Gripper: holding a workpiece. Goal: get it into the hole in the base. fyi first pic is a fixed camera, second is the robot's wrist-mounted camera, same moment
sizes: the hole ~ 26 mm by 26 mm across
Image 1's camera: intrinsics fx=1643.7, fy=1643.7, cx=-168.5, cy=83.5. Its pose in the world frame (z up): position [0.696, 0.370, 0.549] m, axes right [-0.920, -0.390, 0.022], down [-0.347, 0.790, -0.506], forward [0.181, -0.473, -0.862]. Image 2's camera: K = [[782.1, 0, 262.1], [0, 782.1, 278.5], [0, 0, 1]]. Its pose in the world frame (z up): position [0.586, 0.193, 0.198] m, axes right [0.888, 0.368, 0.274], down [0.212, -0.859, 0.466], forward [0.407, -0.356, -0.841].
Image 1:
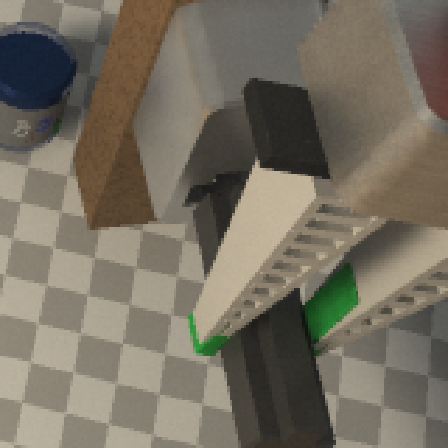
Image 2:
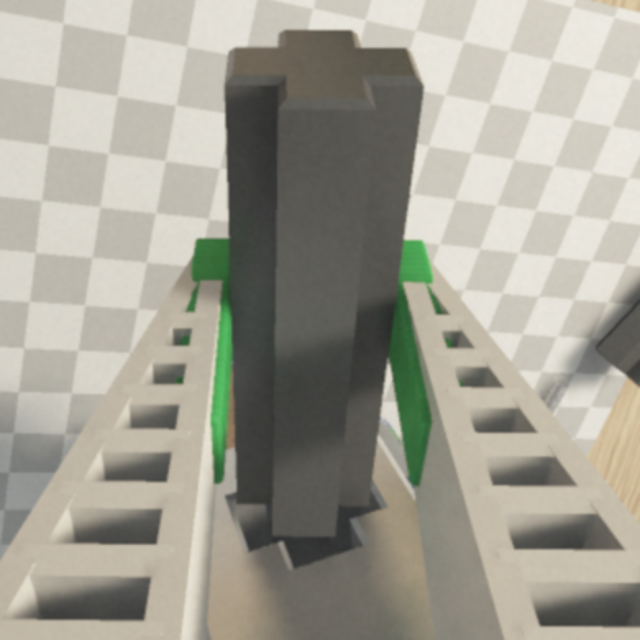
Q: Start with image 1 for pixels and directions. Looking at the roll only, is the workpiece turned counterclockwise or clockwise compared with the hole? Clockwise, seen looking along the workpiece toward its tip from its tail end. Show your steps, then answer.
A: Across its tip, its midline runs from x=202, y=199 to x=265, y=210
Matched to the hole, that would run from x=199, y=205 to x=269, y=204
So it's rolled about 17° clockwise
=> Clockwise
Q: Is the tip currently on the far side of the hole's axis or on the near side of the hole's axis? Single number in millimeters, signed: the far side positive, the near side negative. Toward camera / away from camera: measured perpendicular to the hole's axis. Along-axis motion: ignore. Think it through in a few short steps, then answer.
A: Image 1: tip at x=234, y=205, hole at x=230, y=192
Image 2: tip at x=301, y=484, hole at x=304, y=501
Let g be the gap along the axis, d the offset away from image 1's camera, and s the offset to the right in image 1
s ≈ 0.1 mm
In image 1 it looks 4.2 mm out along the axis: 0.92 g + 0.4 d = 4.2
In image 2 it looks 0.0 mm across the axis (right is positive): -0.53 d - 0.85 s = 0.0
Solving: g = 4.6 mm, d = -0.2 mm
=> -0.2
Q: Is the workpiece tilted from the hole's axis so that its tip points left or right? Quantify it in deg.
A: Right, 3°
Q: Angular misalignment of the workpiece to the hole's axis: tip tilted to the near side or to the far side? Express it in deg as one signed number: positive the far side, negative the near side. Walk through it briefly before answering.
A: If it were straight, the workpiece would be seen about 67° from end-on
It's seen about 58° from end-on
Its tail end leans 67 - 58 = 9° to the near side, so its tip points to the far side
=> 9
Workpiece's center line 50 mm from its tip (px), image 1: x=266, y=348
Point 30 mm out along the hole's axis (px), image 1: x=255, y=280
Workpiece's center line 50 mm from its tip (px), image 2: x=312, y=269
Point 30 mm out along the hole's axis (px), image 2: x=286, y=377
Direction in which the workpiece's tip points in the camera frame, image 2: [0.00, 0.80, 0.60]
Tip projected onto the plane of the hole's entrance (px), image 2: x=304, y=501
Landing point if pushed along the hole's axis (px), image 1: x=230, y=191
